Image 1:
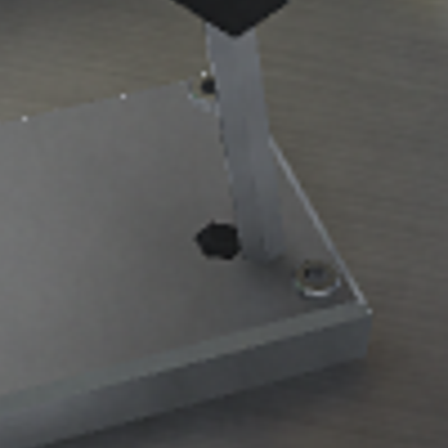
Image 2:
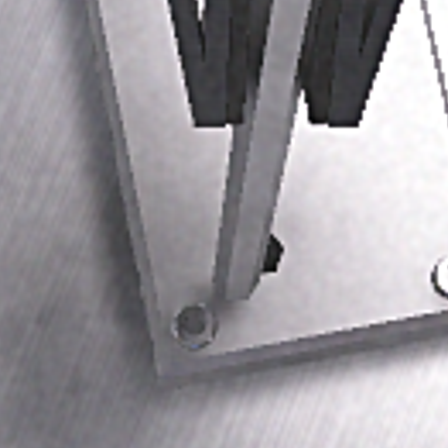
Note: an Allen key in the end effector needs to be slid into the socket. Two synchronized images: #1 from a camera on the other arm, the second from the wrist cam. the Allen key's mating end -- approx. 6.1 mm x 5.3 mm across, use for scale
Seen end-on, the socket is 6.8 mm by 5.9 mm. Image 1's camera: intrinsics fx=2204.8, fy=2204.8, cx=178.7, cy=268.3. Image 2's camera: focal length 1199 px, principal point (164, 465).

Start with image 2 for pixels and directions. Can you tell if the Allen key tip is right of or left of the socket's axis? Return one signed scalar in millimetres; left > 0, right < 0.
2.0

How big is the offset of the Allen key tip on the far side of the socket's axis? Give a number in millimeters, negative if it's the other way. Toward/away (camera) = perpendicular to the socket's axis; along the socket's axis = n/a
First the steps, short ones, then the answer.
Image 2: lower end at (235, 282), socket at (259, 252)
Image 1: lower end at (262, 247), socket at (220, 241)
Let g be the gap along the axis, d the offset away from image 2's camera, and s the offset to the right in image 2
s ≈ -2.0 mm
In image 2 it looks -4.5 mm out along the axis: 0.3 g + 0.95 d + 0.02 s = -4.5
In image 1 it looks -0.4 mm out along the axis: 0.68 g + 0.01 d + 0.74 s = -0.4
Solving: g = 1.7 mm, d = -5.2 mm
Answer: -5.2

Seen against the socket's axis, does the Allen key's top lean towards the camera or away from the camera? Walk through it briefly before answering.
Lower end at (235, 282)
50 mm back along its center line: (278, 41)
If it were straight, that would be at (273, 129)
The difference has a component of 90.7 px away from the camera
At about 10.72 px/mm, that's 90.7 / 10.72 = 8.5 mm
Its top leans asin(8.5 / 50) = 10° that way, so its lower end points towards the camera
Answer: away

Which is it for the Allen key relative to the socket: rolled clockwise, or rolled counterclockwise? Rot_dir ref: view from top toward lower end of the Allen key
clockwise
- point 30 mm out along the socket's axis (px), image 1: (236, 63)
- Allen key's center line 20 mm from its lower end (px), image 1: (245, 134)
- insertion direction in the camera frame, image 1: [-0.04, 0.67, 0.75]
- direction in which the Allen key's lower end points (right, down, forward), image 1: [0.13, 0.65, 0.75]
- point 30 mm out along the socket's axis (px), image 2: (283, 169)
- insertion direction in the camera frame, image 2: [-0.01, 0.12, 0.99]
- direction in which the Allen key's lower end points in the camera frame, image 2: [-0.02, 0.29, 0.96]
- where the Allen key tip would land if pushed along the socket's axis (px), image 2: (234, 286)
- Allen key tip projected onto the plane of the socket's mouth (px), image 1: (261, 256)

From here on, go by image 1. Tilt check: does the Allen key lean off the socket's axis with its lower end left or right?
right

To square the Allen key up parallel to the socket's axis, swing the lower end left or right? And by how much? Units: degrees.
10° left
